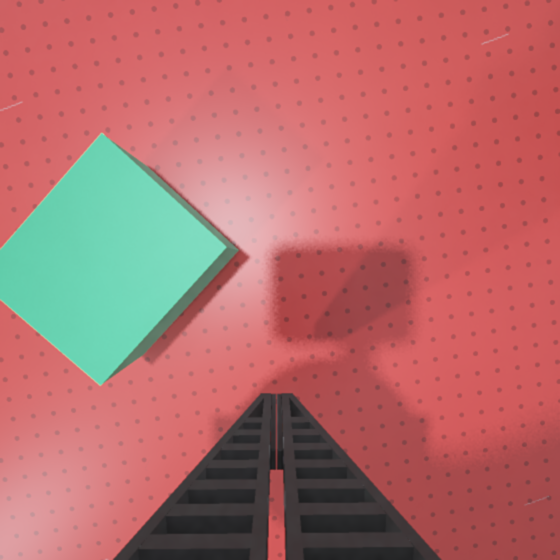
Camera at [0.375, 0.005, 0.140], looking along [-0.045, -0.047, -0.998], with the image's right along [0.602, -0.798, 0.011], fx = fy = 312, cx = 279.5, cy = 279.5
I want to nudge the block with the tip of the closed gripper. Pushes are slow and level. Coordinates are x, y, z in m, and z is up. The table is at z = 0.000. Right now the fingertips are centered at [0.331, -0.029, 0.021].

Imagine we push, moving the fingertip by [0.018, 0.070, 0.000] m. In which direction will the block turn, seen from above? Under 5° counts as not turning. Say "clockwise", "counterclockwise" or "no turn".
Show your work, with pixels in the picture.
The push goes from [276, 401] to [156, 256].
In the picture, it goes mostly up.
The center of mass is at [125, 262]. Projected to the push's height, it's at [120, 262].
The push's line passes right of the center of mass.
Pushing up, right of the center of mass, turns it counterclockwise.
Answer: counterclockwise

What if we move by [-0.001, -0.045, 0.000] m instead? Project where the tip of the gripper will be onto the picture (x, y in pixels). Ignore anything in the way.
[364, 468]
